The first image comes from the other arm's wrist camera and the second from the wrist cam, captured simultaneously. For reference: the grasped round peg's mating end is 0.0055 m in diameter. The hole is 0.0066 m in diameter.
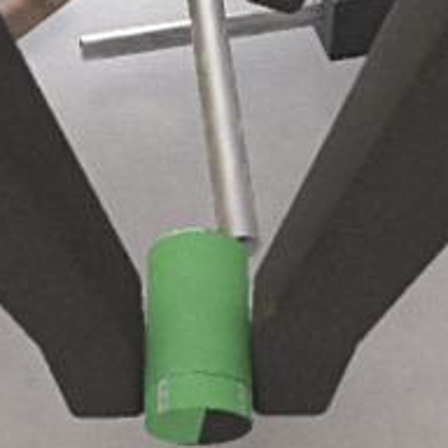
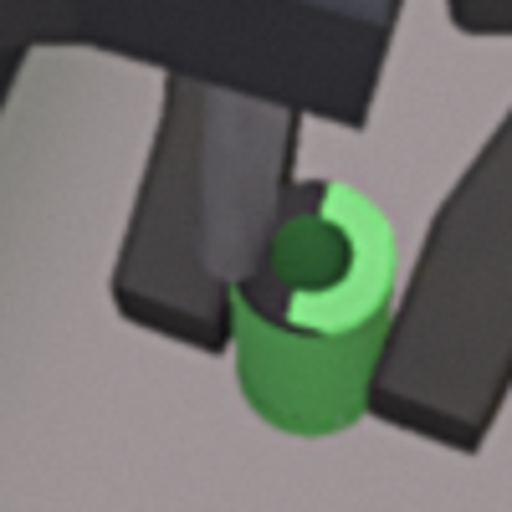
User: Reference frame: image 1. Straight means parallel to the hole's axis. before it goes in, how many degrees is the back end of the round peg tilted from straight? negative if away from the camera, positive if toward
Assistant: -5°
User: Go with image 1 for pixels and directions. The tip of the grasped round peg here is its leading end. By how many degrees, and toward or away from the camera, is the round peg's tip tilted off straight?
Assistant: 5 degrees, toward the camera.
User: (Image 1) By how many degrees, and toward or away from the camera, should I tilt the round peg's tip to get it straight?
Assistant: 5 degrees, away from the camera.
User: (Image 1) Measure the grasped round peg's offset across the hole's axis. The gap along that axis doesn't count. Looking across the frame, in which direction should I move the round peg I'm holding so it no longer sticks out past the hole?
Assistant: To the left.
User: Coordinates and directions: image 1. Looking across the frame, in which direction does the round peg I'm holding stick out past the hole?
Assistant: To the right.
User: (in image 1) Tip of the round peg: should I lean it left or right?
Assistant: Left.
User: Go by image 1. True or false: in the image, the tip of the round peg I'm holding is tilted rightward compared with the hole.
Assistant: True
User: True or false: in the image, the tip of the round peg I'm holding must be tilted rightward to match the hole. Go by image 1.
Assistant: False
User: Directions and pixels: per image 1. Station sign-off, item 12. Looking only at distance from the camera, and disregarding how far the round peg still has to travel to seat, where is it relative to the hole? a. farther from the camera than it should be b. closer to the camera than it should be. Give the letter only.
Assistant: a
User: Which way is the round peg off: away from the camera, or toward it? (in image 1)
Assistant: away
